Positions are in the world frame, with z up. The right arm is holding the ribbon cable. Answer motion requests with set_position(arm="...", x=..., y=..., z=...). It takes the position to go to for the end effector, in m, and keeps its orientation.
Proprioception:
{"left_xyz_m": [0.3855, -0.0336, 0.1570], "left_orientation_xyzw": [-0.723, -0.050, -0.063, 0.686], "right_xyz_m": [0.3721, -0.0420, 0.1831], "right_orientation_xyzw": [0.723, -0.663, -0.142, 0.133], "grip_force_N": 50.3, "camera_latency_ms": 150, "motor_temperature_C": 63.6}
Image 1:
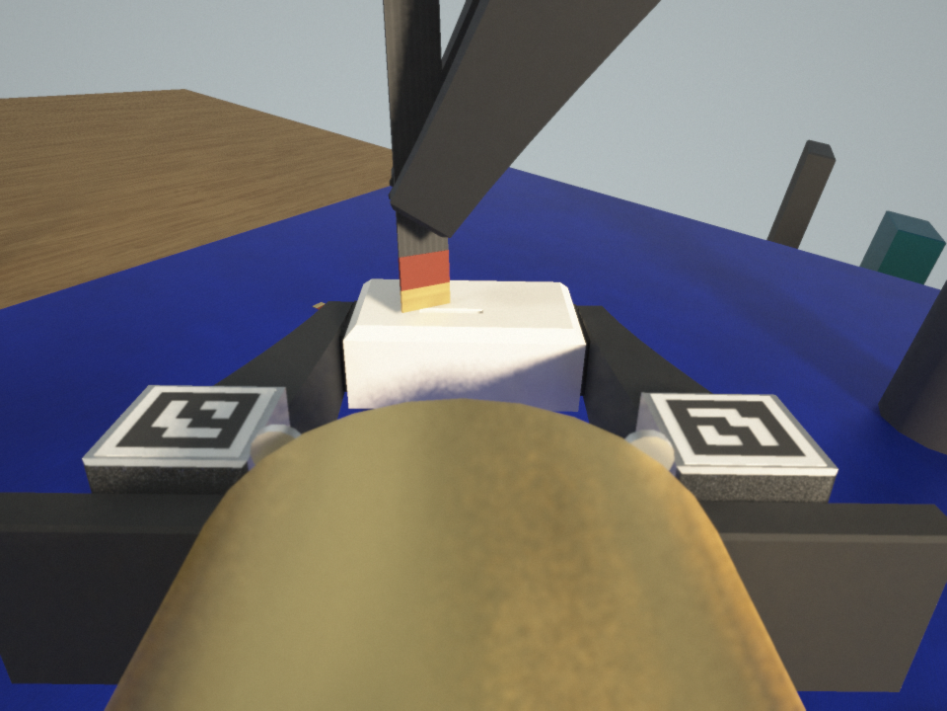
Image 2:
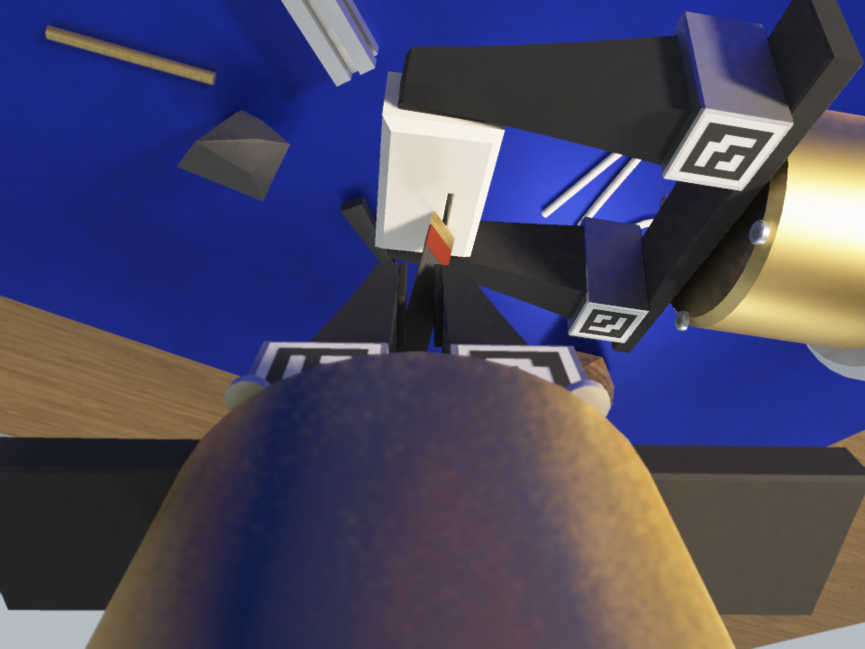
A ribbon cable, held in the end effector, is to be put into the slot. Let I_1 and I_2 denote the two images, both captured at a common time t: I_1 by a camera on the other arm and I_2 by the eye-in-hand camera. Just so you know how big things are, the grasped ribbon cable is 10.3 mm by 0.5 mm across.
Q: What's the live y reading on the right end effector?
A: -0.0420
